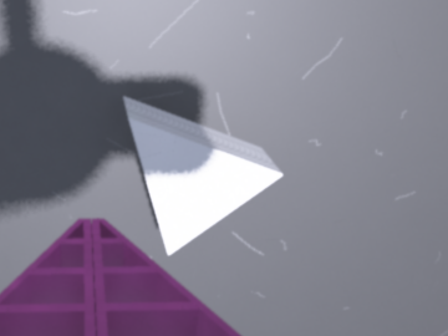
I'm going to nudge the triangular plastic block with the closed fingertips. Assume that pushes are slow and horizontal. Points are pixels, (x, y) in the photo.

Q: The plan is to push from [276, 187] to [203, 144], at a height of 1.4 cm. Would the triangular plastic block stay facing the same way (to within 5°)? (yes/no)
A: no
